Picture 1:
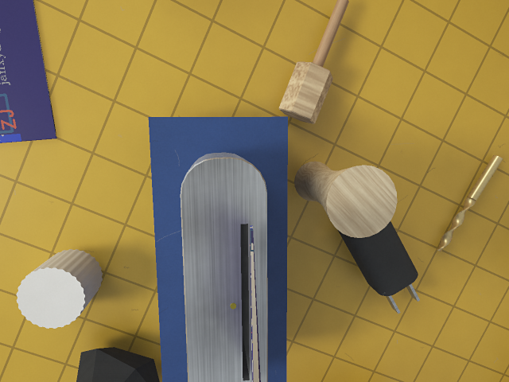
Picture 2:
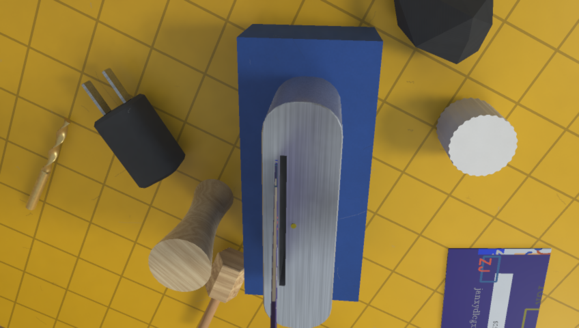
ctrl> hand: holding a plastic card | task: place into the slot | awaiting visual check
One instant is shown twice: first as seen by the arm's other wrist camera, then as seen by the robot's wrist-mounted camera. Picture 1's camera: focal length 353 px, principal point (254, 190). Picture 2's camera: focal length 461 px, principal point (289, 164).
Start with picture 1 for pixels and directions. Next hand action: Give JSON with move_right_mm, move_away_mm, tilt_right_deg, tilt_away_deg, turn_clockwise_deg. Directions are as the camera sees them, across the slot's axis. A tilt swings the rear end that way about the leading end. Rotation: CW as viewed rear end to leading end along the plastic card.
{"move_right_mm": -2.4, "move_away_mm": 0.4, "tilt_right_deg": 6, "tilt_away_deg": -1, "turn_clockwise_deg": 0}
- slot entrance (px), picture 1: (245, 304)
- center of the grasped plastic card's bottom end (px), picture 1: (252, 304)
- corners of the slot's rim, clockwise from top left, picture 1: (240, 224), (247, 223), (249, 380), (242, 380)
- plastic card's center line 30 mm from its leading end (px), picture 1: (254, 365)
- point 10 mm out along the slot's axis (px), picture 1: (248, 320)
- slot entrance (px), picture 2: (282, 225)
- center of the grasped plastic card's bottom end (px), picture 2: (276, 228)
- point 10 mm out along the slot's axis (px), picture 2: (279, 240)
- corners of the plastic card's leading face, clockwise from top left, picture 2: (275, 163), (277, 163), (277, 286), (275, 286)
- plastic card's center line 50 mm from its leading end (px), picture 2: (274, 322)
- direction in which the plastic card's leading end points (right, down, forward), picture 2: [-0.02, -0.37, 0.93]
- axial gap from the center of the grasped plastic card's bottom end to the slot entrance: 1.3 mm
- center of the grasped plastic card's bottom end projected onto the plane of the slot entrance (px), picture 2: (276, 226)
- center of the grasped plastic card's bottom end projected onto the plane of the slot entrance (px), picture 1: (251, 302)

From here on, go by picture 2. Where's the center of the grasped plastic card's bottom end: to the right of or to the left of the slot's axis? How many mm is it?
left, 2.1 mm
